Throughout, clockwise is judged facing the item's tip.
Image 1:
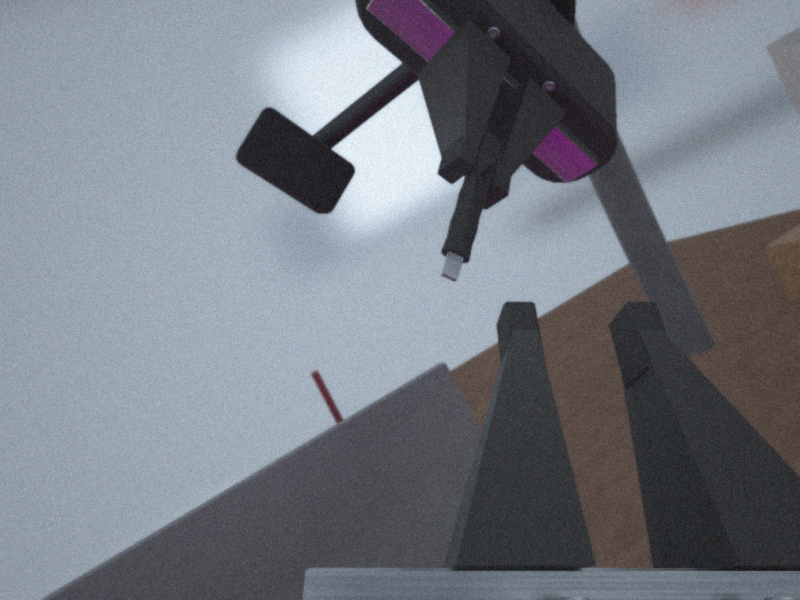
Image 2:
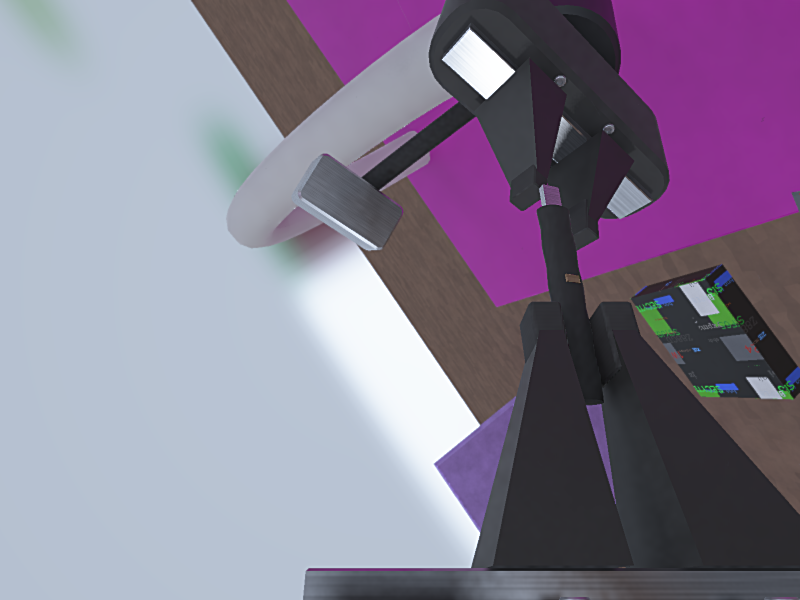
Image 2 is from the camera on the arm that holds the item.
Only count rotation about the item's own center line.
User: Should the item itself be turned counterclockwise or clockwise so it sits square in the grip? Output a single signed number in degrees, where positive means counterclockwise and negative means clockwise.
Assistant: -17
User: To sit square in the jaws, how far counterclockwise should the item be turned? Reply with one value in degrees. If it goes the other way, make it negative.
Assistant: -17
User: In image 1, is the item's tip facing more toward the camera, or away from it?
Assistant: Toward
